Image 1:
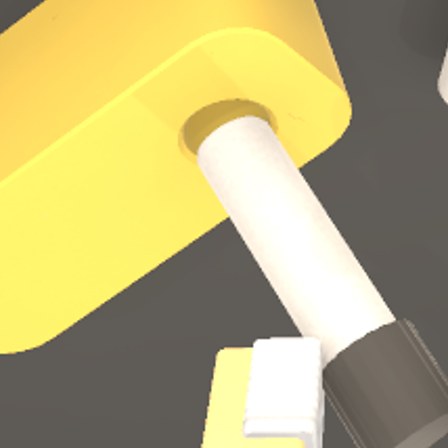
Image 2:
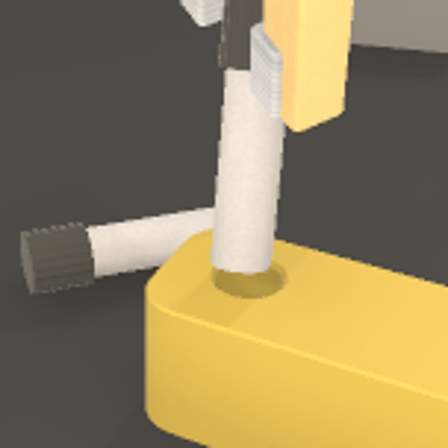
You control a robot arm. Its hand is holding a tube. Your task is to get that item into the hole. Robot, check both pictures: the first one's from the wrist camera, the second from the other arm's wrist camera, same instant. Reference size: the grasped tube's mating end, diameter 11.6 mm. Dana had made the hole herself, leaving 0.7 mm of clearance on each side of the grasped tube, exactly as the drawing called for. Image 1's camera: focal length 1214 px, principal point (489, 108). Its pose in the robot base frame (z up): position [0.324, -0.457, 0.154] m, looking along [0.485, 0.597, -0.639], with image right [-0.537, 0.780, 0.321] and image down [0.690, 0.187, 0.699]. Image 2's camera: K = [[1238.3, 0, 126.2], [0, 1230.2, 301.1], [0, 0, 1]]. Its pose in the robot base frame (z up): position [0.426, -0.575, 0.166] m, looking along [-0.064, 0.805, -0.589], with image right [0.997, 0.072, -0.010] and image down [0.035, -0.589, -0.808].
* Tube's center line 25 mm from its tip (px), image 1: (318, 278)
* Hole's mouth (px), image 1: (228, 134)
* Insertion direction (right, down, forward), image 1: [-0.32, -0.70, 0.64]
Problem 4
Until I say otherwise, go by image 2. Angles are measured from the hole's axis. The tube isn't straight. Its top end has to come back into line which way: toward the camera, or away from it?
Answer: toward
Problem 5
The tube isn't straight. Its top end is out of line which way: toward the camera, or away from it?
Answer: away
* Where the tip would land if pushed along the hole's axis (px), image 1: (226, 125)
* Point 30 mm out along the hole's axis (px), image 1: (270, 297)
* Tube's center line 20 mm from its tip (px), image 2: (249, 162)
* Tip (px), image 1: (230, 139)
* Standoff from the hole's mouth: 3.0 mm
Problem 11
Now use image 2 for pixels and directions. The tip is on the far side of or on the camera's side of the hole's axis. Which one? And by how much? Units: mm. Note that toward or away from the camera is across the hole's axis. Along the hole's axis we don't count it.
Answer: 1.2 mm to the camera's side
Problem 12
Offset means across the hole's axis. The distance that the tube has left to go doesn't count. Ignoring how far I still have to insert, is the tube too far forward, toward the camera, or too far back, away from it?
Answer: It's too far forward.
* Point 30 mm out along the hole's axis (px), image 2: (257, 138)
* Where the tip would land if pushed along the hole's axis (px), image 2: (239, 279)
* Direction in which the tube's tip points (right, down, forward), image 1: [-0.56, -0.75, 0.36]
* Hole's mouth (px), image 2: (249, 276)
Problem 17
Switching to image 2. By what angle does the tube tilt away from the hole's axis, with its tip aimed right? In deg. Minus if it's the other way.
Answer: -1.9
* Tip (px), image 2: (240, 266)
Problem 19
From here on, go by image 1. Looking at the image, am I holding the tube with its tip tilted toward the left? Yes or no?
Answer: Yes
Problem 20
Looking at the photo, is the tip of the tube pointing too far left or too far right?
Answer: It's pointing too far left.
